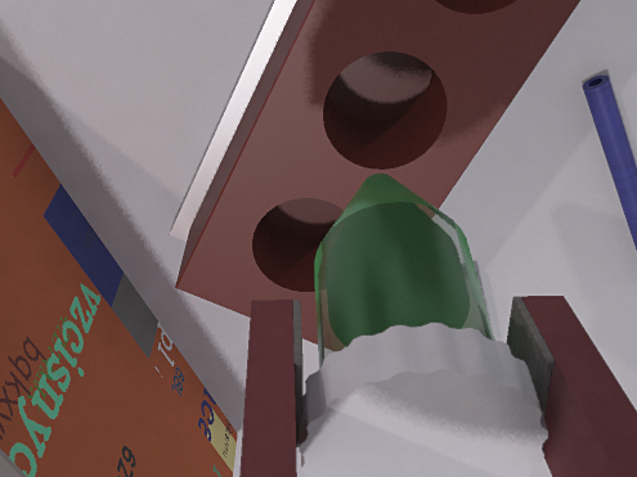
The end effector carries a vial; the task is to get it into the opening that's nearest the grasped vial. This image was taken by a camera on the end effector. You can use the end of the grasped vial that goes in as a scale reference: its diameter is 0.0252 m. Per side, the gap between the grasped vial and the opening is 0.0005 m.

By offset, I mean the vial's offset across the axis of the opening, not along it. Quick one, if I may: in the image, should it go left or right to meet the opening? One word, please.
right

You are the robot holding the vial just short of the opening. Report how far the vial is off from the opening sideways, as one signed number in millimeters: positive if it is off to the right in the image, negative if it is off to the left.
-3.2 mm

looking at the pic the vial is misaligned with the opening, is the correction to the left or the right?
to the right

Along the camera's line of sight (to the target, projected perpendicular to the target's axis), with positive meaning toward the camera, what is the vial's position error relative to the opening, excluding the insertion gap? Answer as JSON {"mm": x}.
{"mm": -0.6}

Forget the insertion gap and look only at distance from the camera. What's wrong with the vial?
Too far from the camera.

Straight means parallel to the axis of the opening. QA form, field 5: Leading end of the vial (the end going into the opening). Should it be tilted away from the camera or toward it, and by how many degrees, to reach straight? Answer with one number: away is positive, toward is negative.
7°

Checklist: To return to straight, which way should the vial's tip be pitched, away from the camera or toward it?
The tip should be pitched 7° away from the camera.
